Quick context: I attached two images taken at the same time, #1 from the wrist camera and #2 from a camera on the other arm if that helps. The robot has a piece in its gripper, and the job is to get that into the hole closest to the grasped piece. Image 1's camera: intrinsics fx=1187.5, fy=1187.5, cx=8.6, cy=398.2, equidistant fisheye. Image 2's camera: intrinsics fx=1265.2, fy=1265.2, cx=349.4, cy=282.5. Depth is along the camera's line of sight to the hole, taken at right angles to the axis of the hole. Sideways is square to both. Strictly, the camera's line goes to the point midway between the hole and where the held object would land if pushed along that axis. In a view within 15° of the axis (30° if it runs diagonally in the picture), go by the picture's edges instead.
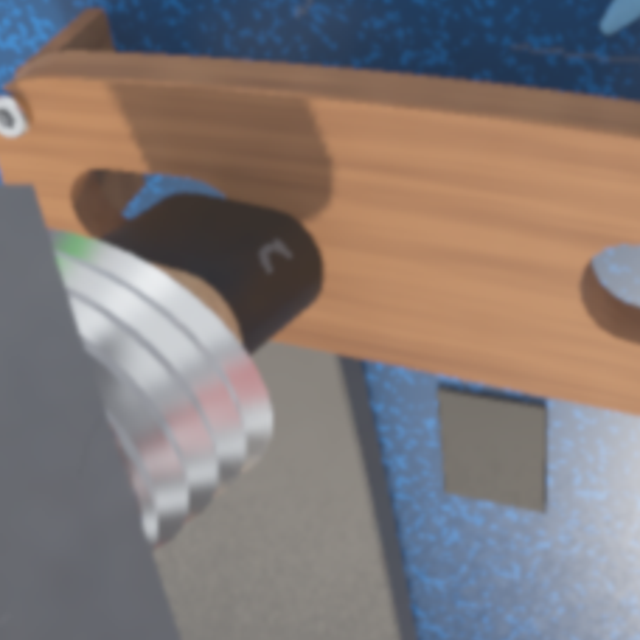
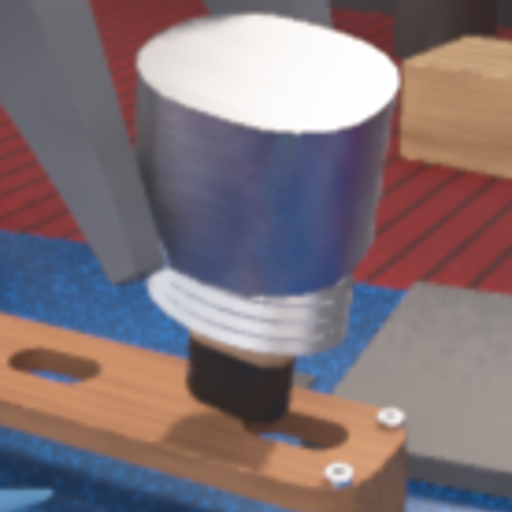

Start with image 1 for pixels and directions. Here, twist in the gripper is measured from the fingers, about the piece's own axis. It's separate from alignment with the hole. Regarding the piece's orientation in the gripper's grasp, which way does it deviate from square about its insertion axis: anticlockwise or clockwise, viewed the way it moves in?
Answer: Anticlockwise

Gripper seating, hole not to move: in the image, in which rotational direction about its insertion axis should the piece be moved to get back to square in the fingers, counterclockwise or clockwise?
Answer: Clockwise

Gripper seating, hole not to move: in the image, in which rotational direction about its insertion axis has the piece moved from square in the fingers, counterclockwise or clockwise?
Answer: Counterclockwise

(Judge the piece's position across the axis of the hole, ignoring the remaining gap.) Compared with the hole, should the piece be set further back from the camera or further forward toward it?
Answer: Further back

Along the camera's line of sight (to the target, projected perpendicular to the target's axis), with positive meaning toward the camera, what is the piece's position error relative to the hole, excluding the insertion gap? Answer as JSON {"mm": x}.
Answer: {"mm": 9.7}

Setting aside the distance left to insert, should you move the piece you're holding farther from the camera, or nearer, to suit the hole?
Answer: Farther

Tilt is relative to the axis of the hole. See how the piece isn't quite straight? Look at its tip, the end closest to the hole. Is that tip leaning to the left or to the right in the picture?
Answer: Right

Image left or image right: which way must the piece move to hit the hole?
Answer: Image left

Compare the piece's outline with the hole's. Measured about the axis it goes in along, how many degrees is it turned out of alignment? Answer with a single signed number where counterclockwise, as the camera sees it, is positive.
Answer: +2 degrees
